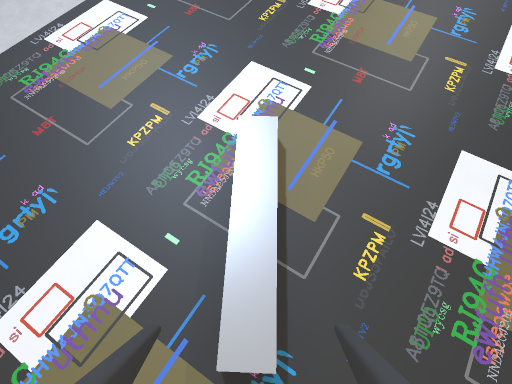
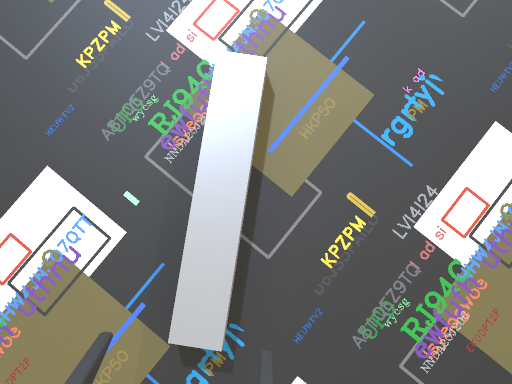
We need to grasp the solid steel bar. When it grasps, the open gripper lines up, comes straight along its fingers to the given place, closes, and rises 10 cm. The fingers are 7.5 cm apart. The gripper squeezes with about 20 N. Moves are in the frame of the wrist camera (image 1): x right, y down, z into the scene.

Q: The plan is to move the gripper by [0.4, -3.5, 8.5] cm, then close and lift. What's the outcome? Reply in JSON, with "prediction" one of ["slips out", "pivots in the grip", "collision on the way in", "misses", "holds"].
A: {"prediction": "misses"}

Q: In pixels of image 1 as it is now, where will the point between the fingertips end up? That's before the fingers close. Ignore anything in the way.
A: [256, 225]

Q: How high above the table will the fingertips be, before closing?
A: 3.2 cm
